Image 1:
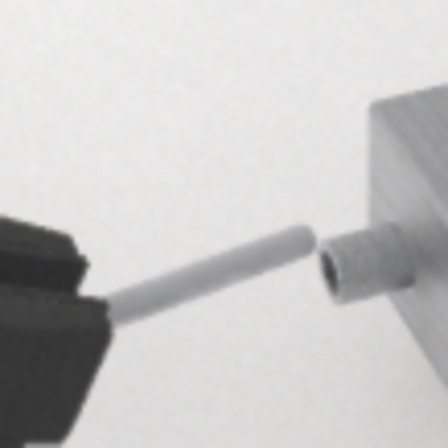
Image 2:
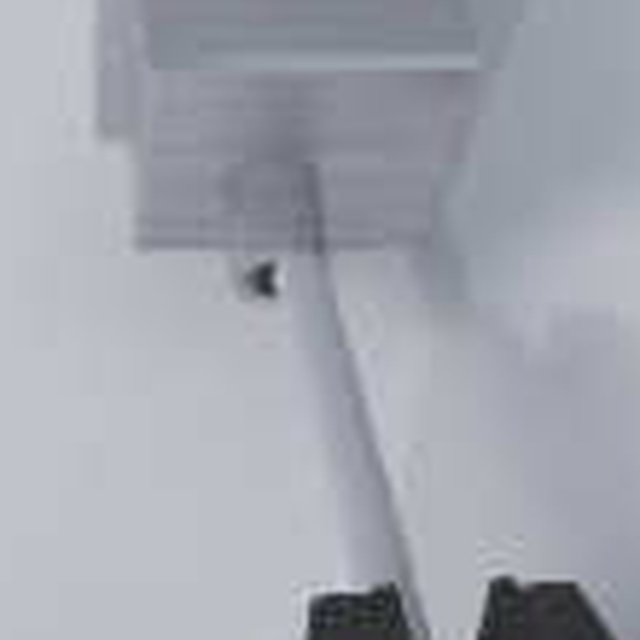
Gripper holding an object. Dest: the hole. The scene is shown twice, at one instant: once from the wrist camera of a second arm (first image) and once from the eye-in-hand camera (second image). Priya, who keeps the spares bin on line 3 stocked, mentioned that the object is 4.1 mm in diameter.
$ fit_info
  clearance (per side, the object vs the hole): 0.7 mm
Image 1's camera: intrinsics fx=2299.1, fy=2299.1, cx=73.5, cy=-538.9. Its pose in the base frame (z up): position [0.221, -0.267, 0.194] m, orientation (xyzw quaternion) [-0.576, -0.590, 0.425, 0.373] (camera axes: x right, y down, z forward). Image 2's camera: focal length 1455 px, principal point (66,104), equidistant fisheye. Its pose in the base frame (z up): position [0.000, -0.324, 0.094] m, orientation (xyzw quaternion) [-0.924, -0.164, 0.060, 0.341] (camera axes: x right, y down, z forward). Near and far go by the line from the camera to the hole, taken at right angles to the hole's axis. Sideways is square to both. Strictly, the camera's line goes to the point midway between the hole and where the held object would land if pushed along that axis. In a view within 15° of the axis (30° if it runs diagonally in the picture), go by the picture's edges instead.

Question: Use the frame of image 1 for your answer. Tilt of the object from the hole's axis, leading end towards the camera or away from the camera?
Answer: Away
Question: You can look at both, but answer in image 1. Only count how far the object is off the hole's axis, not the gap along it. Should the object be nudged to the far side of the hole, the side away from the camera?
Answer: Yes
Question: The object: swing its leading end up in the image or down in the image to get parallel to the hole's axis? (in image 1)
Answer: Down
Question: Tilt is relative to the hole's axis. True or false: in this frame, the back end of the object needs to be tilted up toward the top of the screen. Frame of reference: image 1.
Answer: True
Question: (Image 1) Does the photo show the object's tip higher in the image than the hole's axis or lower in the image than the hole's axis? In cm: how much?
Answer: Higher, 0.5 cm
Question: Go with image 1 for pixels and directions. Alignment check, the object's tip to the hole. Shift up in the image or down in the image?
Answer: Down
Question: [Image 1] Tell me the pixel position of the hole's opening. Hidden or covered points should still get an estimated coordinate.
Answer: (330,272)
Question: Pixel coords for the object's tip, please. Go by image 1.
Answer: (314,235)
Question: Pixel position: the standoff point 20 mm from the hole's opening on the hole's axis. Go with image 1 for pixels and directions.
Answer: (176,312)
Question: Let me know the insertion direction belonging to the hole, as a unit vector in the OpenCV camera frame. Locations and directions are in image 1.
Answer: [0.95, -0.15, 0.26]
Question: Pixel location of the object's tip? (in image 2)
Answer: (294,254)
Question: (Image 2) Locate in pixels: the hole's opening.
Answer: (281,278)
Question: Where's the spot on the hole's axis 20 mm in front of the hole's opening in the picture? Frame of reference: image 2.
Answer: (305,508)
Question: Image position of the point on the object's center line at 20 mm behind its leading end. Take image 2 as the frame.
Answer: (361,494)
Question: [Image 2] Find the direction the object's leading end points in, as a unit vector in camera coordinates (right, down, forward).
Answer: [-0.14, -0.76, 0.64]
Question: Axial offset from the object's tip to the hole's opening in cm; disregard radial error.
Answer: 0.2 cm
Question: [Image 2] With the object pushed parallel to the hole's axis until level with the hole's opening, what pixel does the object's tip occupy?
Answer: (292,232)
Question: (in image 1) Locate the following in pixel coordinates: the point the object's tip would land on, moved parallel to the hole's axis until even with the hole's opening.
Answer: (329,231)
